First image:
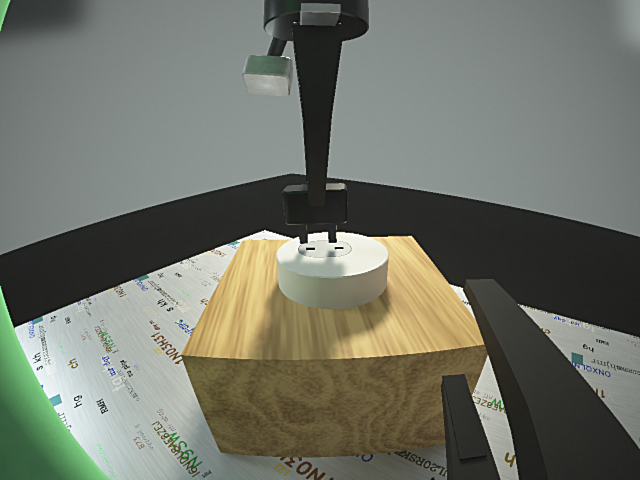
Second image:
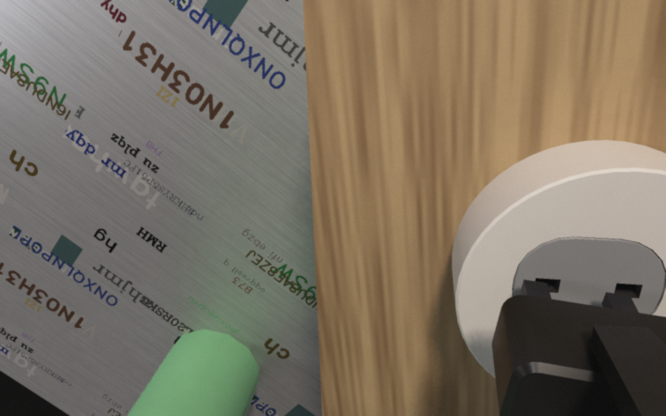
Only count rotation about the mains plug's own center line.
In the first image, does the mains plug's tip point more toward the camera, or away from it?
away

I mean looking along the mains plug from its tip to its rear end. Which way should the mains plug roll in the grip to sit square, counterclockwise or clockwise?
clockwise
